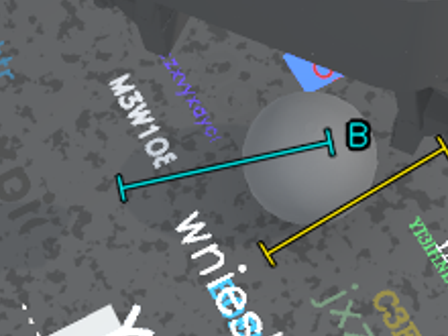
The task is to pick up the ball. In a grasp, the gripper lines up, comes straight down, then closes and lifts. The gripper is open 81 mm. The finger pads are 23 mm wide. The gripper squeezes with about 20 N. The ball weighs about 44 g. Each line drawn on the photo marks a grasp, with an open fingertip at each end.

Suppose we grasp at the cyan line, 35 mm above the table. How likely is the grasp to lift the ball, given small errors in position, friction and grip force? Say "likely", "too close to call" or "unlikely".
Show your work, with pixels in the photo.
Open fingertips: (121, 188) and (329, 142)
Way in: a finger hits the ball at (332, 126).
Answer: unlikely
